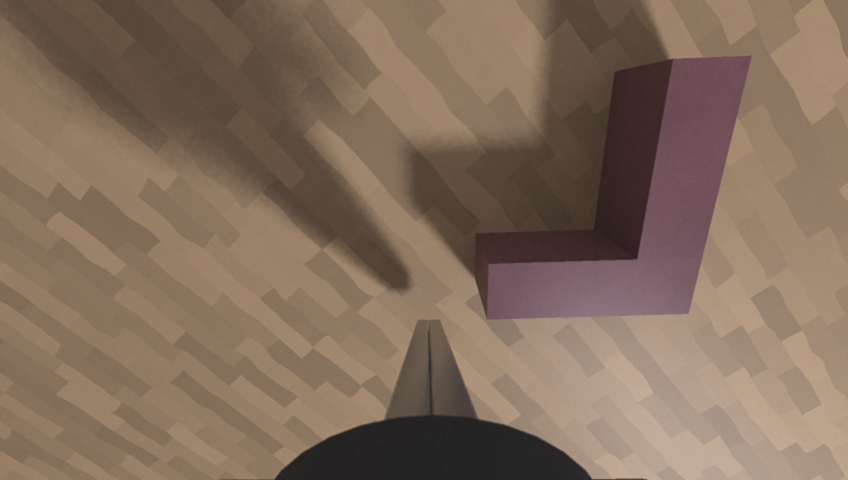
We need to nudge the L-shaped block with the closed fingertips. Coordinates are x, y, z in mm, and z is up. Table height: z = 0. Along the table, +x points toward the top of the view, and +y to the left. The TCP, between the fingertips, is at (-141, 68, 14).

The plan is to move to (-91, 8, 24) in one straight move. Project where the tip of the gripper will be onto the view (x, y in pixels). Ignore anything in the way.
(603, 221)

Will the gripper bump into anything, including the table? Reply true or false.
true

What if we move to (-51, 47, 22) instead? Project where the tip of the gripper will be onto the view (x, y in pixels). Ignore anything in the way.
(496, 99)

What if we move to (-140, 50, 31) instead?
(478, 351)

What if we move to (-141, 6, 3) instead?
(567, 314)

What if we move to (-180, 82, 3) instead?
(399, 385)
